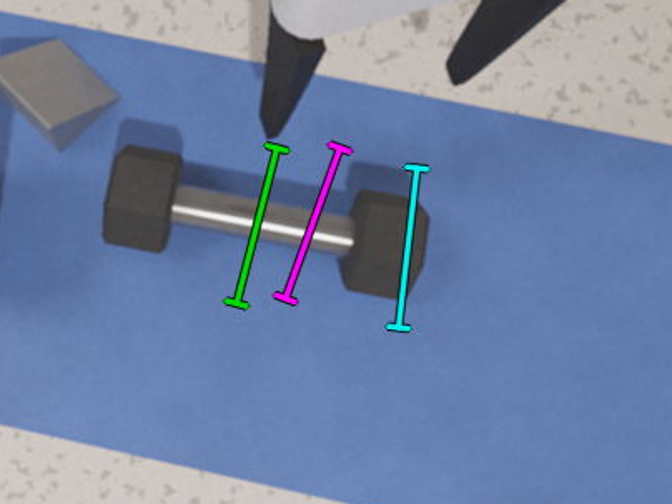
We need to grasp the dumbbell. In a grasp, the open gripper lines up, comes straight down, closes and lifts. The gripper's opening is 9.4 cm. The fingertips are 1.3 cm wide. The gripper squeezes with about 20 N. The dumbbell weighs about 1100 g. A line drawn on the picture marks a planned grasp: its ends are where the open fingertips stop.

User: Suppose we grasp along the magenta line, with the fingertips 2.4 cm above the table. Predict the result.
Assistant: It swings in the fingers, since they grip too far from its center of mass.
